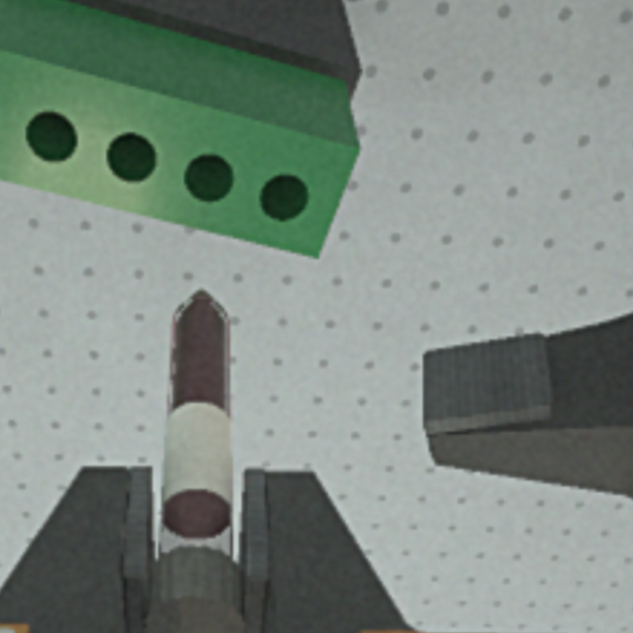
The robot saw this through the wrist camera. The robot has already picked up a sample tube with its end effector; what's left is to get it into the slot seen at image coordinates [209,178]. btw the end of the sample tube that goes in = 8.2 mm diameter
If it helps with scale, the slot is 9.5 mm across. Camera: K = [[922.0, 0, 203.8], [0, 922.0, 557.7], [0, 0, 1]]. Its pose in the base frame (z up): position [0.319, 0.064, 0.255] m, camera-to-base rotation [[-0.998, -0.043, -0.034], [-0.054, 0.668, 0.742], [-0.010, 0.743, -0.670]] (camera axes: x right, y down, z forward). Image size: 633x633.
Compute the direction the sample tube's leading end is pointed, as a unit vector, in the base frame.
[0.00, 0.00, -1.00]
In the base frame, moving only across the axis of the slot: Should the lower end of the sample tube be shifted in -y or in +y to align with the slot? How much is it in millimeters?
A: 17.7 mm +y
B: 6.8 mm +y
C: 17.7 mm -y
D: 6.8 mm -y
B
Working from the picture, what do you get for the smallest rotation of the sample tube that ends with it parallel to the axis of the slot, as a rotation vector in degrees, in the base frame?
[0, 0, 0]
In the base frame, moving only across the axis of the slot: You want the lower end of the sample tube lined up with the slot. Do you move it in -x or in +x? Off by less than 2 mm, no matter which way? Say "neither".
neither
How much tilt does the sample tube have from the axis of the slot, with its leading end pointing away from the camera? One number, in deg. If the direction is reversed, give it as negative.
0.0
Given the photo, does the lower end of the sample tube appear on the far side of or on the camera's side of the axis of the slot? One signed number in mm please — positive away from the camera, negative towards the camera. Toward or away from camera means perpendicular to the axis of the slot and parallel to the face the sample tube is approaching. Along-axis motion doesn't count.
-6.8
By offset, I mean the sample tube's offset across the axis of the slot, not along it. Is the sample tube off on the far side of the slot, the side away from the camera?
No
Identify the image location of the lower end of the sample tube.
(201, 295)
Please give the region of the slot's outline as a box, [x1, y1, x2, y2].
[184, 153, 233, 202]
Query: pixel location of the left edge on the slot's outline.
(184, 177)
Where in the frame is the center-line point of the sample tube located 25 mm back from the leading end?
(199, 402)
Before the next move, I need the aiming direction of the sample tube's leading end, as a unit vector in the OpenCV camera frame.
[0.01, -0.74, 0.67]
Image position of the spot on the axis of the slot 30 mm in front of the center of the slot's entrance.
(208, 262)
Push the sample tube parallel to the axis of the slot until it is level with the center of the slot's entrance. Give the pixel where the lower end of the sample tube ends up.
(204, 142)
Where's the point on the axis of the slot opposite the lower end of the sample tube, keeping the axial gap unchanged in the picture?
(207, 334)
